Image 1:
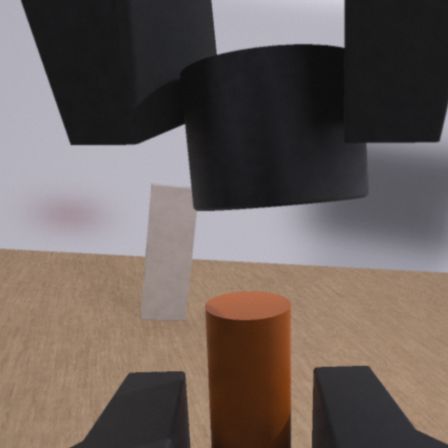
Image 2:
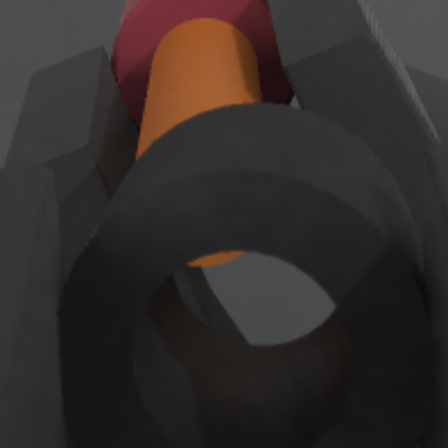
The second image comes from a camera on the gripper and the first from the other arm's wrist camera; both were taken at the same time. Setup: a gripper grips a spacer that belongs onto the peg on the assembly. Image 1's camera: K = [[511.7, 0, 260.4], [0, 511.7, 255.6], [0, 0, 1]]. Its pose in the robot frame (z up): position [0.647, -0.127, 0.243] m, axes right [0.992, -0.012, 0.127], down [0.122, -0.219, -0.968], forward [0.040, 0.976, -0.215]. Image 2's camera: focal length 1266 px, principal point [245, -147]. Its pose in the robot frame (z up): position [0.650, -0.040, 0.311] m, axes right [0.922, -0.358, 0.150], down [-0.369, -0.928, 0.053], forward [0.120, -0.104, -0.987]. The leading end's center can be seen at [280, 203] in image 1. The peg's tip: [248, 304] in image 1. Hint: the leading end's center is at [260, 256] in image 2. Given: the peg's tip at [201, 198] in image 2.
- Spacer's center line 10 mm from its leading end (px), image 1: [273, 110]
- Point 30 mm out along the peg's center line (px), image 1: [241, 25]
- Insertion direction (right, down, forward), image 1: [0.02, 0.97, 0.24]
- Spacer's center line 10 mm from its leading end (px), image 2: [247, 325]
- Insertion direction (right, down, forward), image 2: [-0.02, -0.13, 0.99]
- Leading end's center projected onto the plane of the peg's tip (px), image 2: [254, 182]
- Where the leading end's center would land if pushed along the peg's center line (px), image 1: [281, 304]
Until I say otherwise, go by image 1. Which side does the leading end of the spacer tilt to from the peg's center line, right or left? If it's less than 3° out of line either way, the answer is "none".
Right
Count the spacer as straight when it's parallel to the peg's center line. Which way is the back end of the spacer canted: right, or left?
It's canted left.
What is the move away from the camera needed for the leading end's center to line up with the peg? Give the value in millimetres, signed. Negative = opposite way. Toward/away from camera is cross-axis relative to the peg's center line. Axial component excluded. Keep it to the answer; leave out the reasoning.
+0.2
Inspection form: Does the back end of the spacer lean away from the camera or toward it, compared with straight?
The back end leans 6° away from the camera.
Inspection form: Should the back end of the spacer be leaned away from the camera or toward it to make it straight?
The back end should be leaned 6° toward the camera.
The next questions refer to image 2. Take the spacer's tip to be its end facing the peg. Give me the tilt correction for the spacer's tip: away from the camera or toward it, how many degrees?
Toward the camera, 5°
